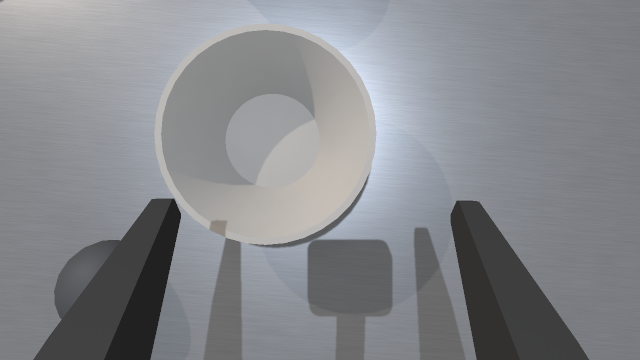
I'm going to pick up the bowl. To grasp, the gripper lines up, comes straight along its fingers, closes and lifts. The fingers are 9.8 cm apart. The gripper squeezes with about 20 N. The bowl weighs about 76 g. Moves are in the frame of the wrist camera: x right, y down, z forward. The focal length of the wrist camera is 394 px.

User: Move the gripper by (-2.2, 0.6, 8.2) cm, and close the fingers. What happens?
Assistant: It slips out as the fingers close.

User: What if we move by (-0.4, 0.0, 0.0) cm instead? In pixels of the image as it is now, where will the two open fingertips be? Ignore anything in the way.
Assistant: (166, 205) and (442, 207)

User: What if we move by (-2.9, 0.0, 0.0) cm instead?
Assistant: (95, 205) and (371, 207)
